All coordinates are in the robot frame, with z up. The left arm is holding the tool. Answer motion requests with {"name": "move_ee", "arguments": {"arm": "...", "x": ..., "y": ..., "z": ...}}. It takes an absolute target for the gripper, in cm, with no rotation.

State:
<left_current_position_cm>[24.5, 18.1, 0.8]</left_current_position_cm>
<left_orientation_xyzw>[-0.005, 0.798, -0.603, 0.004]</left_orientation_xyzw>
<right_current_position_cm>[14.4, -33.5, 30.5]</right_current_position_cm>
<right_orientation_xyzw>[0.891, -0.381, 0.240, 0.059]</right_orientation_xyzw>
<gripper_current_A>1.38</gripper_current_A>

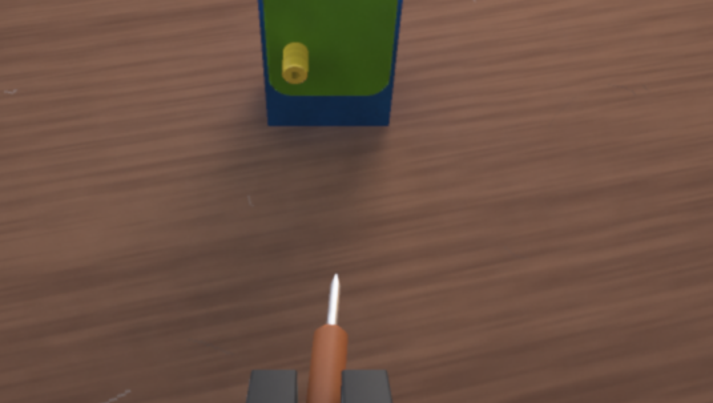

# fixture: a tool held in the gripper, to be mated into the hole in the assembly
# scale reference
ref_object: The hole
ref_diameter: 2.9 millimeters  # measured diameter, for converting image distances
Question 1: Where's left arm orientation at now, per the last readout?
[-0.005, 0.798, -0.603, 0.004]
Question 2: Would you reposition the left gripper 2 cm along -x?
{"name": "move_ee", "arguments": {"arm": "left", "x": 22.5, "y": 18.1, "z": 0.8}}
